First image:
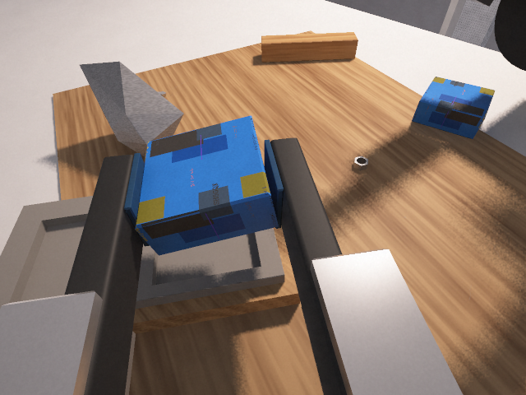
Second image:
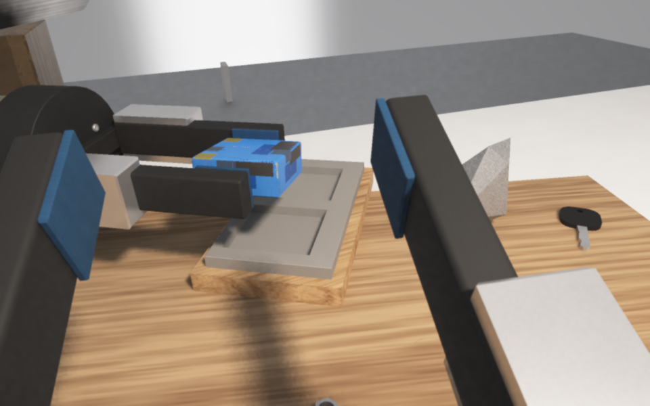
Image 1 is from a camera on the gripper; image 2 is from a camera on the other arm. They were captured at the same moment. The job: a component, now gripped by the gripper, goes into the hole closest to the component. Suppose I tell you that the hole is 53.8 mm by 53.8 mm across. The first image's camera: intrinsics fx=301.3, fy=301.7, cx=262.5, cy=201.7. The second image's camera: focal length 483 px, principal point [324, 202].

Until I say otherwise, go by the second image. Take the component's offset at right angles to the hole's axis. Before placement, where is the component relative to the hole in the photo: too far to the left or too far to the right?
It's too far to the left.
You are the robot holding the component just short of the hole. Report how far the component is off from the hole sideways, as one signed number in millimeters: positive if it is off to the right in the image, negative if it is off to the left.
-13 mm
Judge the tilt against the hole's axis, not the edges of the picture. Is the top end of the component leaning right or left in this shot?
Right.
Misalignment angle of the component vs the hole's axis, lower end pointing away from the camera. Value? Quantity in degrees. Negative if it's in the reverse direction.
-8
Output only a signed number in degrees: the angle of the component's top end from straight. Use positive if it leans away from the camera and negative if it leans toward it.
8
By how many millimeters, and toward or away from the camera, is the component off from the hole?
7 mm toward the camera.
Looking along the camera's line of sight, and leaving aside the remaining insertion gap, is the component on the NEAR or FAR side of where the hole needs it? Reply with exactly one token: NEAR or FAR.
NEAR
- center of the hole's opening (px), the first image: [204, 231]
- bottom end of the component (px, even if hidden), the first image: [215, 196]
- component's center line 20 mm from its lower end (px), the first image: [199, 164]
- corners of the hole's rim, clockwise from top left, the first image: [158, 202], [246, 189], [261, 266], [151, 285]
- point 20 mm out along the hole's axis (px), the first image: [197, 208]
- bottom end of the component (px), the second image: [251, 182]
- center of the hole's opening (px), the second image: [277, 227]
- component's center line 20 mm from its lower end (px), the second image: [249, 148]
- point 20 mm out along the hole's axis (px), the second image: [275, 199]
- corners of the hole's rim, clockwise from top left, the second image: [251, 204], [327, 209], [309, 255], [221, 247]
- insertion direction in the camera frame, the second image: [0.03, 0.88, 0.48]
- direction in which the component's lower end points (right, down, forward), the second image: [0.00, 0.94, 0.35]
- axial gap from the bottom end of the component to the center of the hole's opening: 37 mm
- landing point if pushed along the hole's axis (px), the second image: [257, 235]
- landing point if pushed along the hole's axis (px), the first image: [226, 243]
